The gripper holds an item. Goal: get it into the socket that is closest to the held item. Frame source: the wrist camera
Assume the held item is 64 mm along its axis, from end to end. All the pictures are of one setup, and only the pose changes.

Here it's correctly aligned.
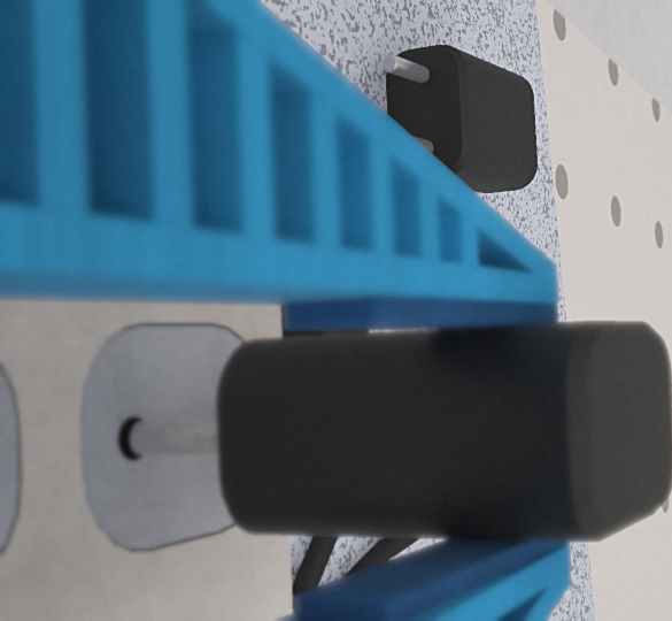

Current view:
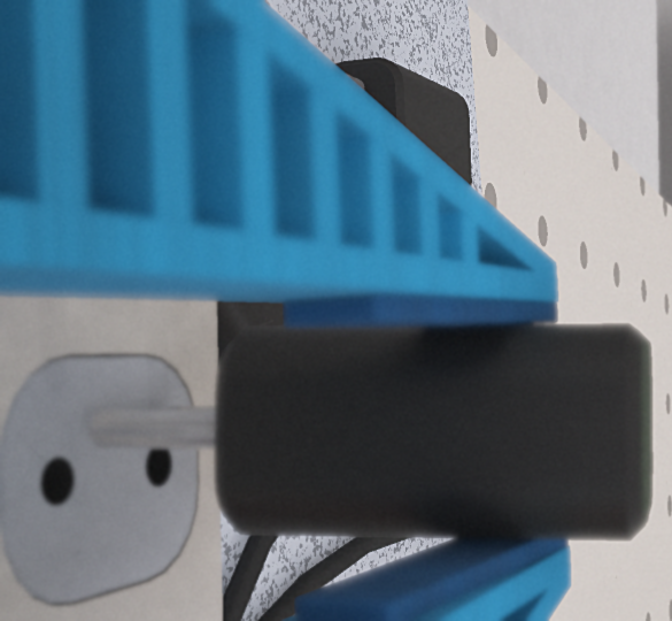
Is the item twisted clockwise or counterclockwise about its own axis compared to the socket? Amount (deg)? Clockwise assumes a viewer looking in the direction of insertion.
clockwise, 1°
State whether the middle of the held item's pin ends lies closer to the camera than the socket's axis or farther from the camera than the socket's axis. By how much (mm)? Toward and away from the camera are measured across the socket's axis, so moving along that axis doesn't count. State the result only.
farther, 0.1 mm
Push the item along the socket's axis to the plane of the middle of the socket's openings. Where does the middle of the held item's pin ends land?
(114, 425)
